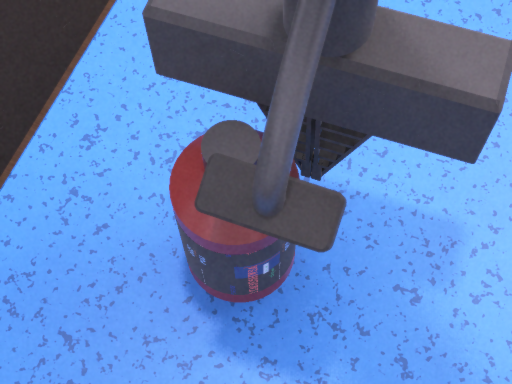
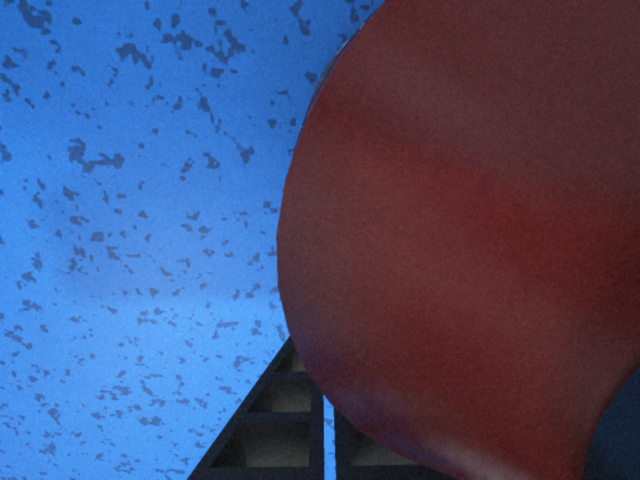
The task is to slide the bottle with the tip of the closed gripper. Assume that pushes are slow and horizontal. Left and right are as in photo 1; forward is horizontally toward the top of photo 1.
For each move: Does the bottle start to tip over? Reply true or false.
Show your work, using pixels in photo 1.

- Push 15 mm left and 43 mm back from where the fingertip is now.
Center of mass: (237, 214)
Path: (311, 173) to (288, 239)
The push is 24 mm up, and the edge of the base is 33 mm past the center of mass.
Tipping takes table friction over about 1.4, and most tables have less.
Answer: false
